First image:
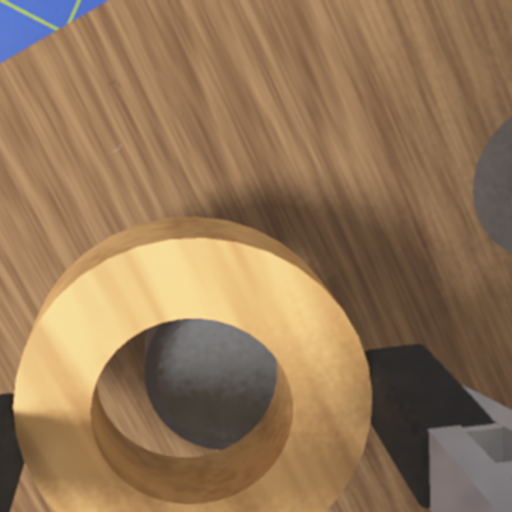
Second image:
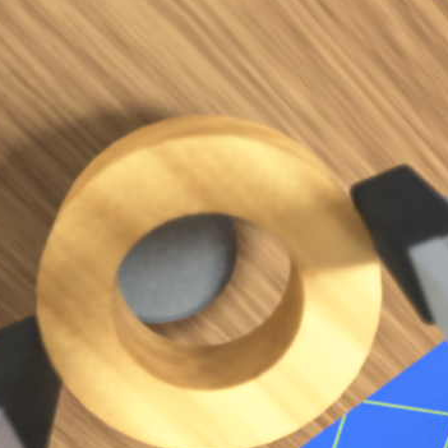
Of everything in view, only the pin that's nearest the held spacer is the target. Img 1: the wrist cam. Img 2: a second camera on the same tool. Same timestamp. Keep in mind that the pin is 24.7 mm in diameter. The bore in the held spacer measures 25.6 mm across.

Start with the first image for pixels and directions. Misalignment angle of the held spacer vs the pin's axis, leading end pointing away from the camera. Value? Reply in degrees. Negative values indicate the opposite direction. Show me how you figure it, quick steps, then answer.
If it were straight, the held spacer would be seen about 17° from end-on
It's seen about 21° from end-on
Its back end leans 21 - 17 = 4° away from the camera, so its leading end points toward the camera
So: -4
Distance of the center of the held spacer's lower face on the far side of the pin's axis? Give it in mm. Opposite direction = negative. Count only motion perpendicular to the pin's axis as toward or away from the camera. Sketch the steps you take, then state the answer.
The first image: leading end at (186, 375), pin at (228, 376)
The second image: leading end at (202, 267), pin at (157, 257)
Let g be the gap along the axis, d the offset away from the first image's camera, and s the offset to the right in the first image
s ≈ -5.9 mm
In the first image it looks -1.7 mm out along the axis: 0.3 g + 0.95 d + 0.07 s = -1.7
In the second image it looks 1.8 mm out along the axis: 0.4 g - 0.83 d + 0.39 s = 1.8
Solving: g = 4.5 mm, d = -2.8 mm
So: -2.8
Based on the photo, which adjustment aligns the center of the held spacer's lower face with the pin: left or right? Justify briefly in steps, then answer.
Leading end at (186, 375), pin at (228, 376)
Gap along the axis ≈ 4.7 mm
Pushed straight on, it lands at (185, 366)
Its miss has a component of 40.5 px left
Scale that way ≈ 6.87 px/mm
Offset = 40.5 / 6.87 = 5.9 mm
So: Right
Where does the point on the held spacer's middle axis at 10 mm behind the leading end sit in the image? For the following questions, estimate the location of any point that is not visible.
(189, 402)
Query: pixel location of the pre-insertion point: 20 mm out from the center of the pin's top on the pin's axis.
(241, 422)
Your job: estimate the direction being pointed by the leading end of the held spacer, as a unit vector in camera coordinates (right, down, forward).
[0.03, -0.36, 0.93]
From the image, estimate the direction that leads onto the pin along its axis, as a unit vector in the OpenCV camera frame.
[0.05, -0.29, 0.96]
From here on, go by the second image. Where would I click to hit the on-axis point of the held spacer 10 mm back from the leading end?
(205, 293)
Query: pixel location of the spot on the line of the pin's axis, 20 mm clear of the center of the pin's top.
(161, 318)
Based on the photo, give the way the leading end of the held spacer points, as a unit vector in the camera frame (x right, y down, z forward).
[0.04, -0.34, 0.94]
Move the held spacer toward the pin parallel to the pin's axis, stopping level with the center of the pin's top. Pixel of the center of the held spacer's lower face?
(200, 254)
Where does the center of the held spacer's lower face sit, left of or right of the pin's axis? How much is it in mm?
Right, 6.5 mm
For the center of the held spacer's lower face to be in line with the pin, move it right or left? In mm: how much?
Left, 6.5 mm
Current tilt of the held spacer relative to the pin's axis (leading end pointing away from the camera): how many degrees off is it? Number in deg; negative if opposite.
4
